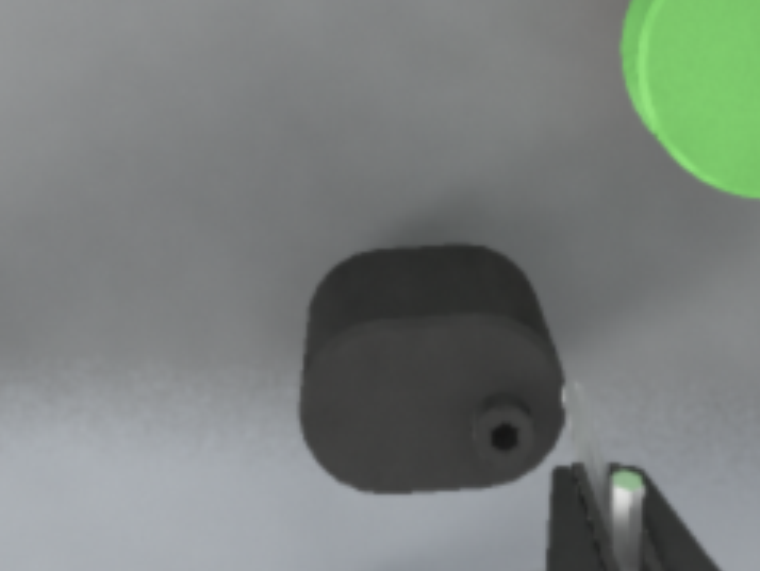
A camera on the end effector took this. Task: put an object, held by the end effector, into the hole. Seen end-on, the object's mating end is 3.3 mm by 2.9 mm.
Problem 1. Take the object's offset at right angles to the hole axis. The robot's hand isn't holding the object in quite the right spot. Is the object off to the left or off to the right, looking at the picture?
It's off to the right.

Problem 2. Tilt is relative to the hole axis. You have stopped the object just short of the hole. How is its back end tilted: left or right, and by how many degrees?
Left, 3°

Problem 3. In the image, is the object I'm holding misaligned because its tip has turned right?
Yes

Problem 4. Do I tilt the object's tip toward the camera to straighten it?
No.

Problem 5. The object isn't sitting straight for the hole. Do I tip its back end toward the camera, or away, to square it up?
Toward

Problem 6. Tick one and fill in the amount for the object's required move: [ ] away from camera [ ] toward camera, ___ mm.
Away from camera, 4.5 mm

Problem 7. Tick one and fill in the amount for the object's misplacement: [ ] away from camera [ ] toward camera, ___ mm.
Toward camera, 4.5 mm
